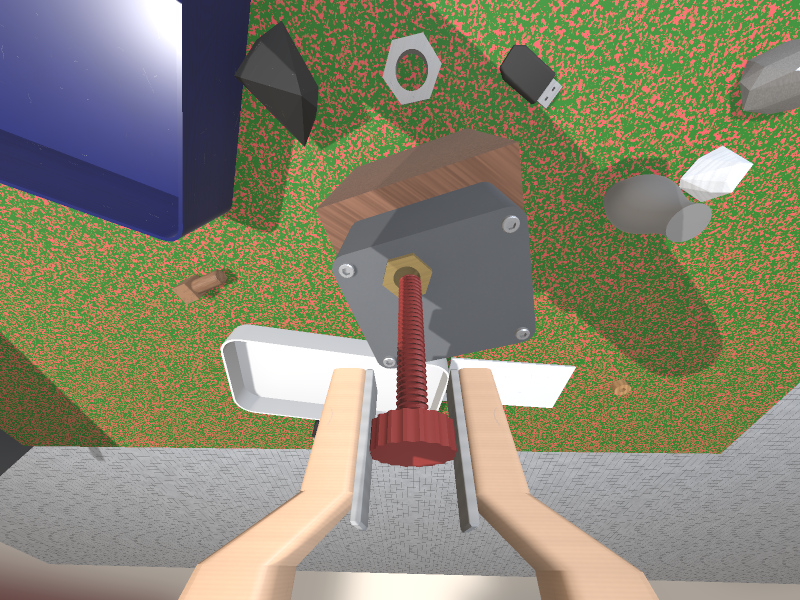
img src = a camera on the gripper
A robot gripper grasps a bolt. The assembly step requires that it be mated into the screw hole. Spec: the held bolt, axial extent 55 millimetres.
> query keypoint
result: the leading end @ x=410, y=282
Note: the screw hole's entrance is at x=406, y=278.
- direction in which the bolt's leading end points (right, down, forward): [0.01, -0.73, 0.69]
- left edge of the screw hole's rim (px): x=393, y=278
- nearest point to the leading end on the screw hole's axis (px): x=406, y=280
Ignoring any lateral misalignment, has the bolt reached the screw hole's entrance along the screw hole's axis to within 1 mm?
yes
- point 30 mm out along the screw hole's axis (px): x=406, y=334
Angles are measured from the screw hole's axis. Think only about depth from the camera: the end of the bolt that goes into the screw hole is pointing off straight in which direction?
Toward the camera
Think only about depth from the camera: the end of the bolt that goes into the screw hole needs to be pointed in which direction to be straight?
Away from the camera
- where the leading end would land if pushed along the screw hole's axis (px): x=410, y=280
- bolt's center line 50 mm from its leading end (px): x=412, y=431
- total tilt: 13°
